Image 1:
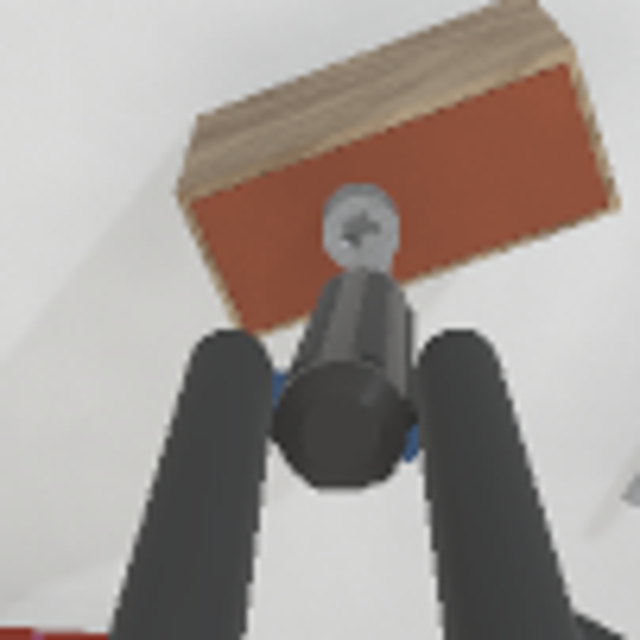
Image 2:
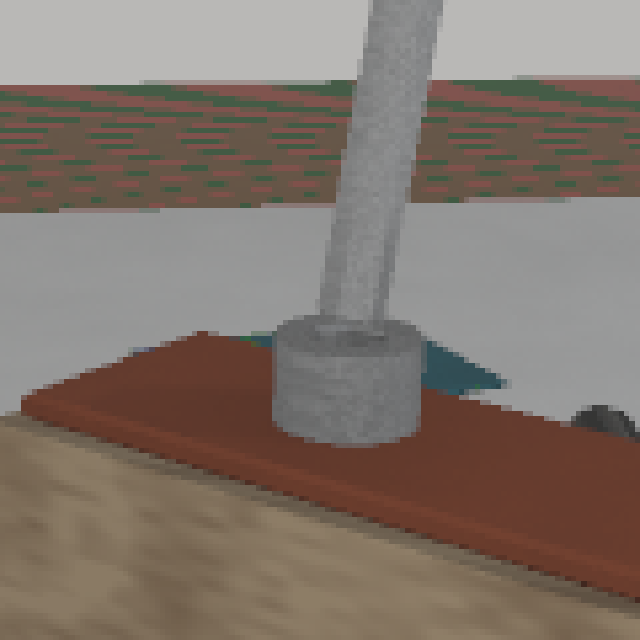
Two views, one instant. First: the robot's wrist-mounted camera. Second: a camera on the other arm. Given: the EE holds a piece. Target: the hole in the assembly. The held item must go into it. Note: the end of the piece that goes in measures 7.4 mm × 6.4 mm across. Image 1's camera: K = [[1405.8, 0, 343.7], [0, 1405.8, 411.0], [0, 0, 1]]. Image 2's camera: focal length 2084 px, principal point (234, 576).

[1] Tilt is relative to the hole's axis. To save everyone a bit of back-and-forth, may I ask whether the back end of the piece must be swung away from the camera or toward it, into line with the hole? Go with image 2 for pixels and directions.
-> Toward
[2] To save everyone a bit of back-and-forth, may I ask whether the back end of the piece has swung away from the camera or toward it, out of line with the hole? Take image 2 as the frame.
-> Away
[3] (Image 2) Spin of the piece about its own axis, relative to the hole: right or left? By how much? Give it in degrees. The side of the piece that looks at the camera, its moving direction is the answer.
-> Can't tell exactly from this view: somewhere between 44° left and 7° left. A closer look or another angle would help.
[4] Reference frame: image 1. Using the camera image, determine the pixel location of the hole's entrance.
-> (361, 234)
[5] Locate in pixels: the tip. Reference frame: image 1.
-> (374, 248)
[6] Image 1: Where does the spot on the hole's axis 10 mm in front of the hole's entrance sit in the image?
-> (362, 249)
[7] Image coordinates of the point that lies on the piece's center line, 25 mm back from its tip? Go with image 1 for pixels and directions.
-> (372, 263)
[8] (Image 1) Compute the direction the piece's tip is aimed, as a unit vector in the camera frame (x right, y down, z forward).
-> [0.04, -0.23, 0.97]
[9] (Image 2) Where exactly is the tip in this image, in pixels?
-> (349, 319)
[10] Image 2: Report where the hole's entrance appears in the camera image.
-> (350, 334)
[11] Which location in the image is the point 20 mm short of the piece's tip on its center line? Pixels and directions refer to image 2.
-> (383, 132)
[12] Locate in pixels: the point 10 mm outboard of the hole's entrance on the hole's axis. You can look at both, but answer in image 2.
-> (354, 245)
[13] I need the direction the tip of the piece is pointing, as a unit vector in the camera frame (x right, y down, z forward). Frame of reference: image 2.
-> [-0.17, 0.96, 0.24]
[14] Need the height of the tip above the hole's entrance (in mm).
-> 2.7
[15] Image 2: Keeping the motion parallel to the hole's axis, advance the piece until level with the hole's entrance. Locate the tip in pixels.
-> (348, 344)
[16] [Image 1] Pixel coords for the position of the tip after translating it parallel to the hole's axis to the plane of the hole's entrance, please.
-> (374, 243)
